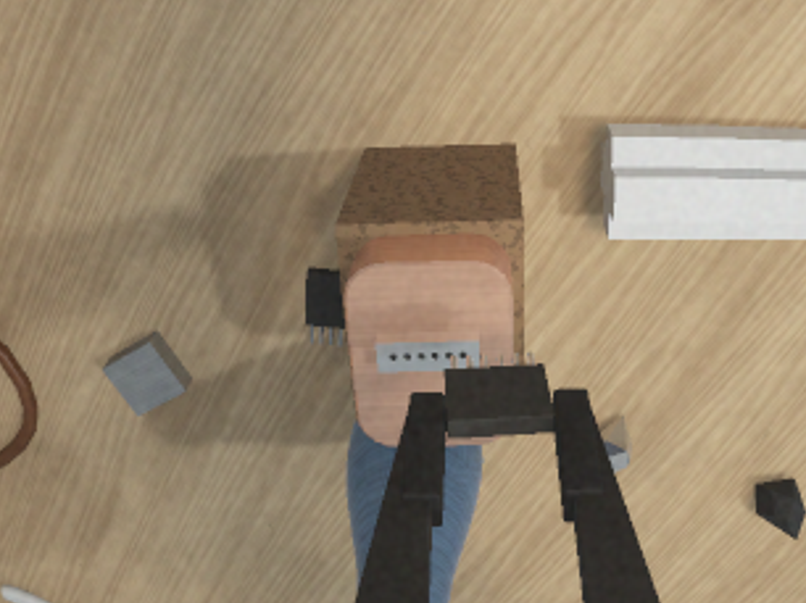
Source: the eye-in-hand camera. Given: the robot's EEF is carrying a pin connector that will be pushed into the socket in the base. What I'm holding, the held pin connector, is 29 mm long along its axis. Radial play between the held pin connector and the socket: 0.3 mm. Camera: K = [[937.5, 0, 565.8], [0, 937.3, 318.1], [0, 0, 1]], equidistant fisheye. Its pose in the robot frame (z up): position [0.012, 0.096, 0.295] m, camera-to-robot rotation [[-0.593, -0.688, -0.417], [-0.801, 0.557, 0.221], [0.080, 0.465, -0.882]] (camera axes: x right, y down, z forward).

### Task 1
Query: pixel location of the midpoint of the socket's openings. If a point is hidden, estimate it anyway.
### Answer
(427, 356)

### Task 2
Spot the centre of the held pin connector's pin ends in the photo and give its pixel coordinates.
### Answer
(491, 356)

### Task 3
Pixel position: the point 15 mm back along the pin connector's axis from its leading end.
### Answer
(496, 391)

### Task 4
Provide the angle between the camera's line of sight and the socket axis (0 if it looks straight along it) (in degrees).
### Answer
30

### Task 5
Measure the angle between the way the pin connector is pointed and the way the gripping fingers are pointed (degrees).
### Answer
5

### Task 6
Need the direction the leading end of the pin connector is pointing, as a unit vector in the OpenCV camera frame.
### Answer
[-0.13, -0.47, 0.87]

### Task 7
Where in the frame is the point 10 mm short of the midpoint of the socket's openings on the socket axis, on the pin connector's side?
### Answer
(425, 377)

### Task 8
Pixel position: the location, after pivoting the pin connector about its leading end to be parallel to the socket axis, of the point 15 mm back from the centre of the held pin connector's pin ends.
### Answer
(492, 391)

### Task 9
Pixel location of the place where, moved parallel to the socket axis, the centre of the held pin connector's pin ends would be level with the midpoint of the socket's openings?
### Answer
(491, 319)

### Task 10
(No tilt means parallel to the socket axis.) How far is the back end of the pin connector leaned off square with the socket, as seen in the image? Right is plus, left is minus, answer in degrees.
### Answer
3°

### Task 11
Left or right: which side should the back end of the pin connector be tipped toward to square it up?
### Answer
Left

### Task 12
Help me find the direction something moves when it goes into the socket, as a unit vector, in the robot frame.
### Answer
[0.00, 0.00, -1.00]

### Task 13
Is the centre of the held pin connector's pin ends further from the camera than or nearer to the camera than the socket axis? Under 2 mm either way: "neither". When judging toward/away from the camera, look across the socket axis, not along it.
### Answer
Nearer

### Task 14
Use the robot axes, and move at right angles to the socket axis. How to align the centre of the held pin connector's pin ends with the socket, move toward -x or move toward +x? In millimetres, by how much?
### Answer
1.8 mm +x

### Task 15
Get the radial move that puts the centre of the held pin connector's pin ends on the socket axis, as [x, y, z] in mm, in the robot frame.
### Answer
[1.8, 18.9, 0.0]

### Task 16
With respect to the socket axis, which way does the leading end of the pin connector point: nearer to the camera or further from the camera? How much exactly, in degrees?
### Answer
0 degrees

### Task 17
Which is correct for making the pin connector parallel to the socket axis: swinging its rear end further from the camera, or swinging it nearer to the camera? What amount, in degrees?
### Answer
0 degrees
